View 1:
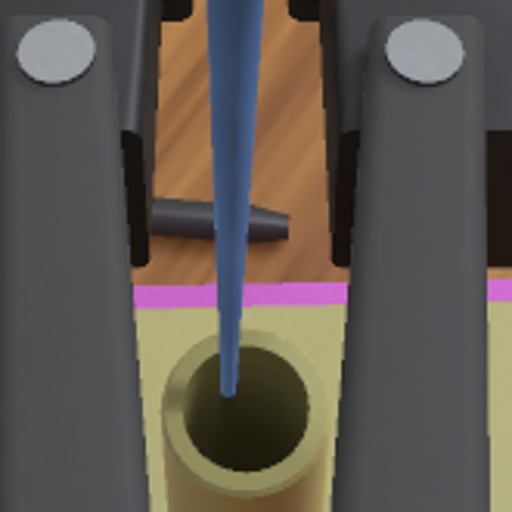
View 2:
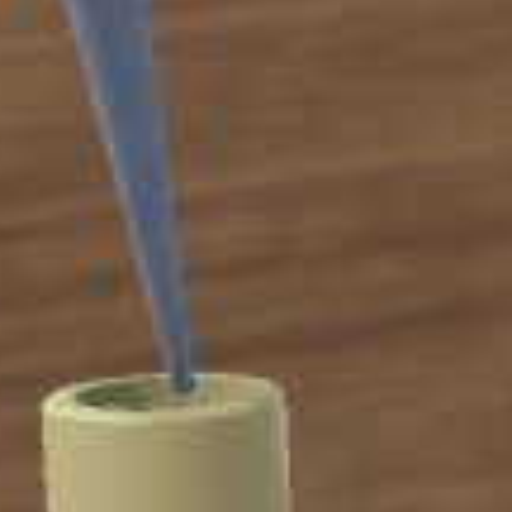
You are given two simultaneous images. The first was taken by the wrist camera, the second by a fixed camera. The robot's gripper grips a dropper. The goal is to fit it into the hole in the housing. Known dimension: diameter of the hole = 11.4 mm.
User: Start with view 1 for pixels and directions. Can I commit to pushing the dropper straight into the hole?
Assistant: Not yet. Swing the dropper's upper end 33° towards the camera, pivoting on its bottom. Then guide it straight in.
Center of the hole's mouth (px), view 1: x=245, y=407
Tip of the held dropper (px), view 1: x=228, y=392
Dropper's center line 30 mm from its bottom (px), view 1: x=234, y=72
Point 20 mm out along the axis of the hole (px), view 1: x=246, y=294
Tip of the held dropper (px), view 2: x=183, y=388
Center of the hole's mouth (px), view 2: x=161, y=393
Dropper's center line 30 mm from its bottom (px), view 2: x=109, y=17
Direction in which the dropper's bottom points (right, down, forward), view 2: [0.28, 0.75, 0.60]
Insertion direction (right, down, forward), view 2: [0.09, 0.99, 0.11]
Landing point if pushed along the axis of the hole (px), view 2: x=184, y=396
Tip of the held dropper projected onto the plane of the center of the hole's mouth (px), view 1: x=228, y=395
